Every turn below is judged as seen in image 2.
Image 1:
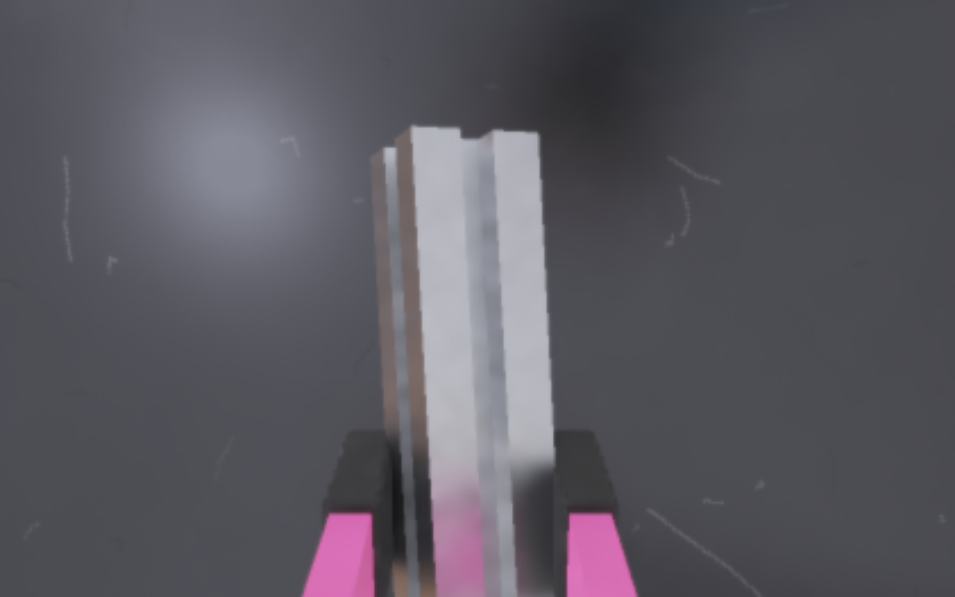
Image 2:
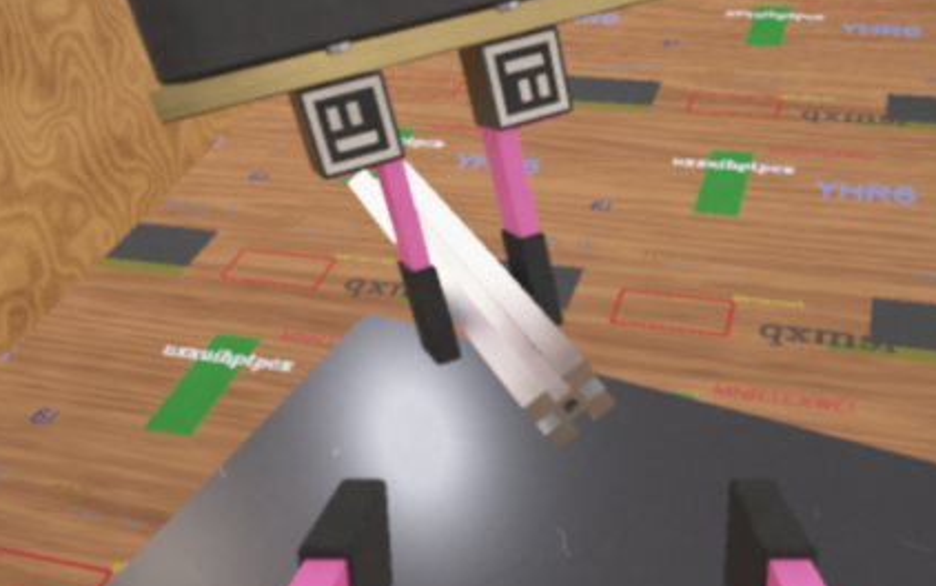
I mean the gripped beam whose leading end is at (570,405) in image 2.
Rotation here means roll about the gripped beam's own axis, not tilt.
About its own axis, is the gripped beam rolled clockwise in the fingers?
No
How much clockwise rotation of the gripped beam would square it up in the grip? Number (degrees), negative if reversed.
22.9
